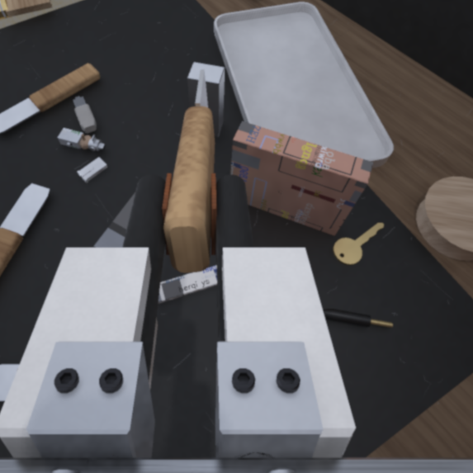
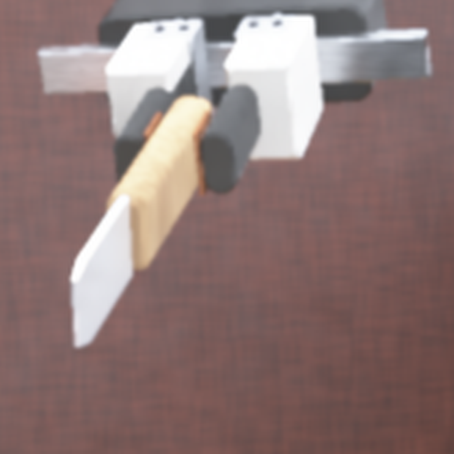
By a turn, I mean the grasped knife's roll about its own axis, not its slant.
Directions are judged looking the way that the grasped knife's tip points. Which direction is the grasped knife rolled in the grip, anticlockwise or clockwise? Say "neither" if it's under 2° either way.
Anticlockwise
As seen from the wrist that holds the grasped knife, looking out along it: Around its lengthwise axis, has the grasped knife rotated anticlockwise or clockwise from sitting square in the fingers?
Anticlockwise
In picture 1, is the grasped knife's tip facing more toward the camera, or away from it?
Away
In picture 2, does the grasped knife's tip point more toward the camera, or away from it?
Toward
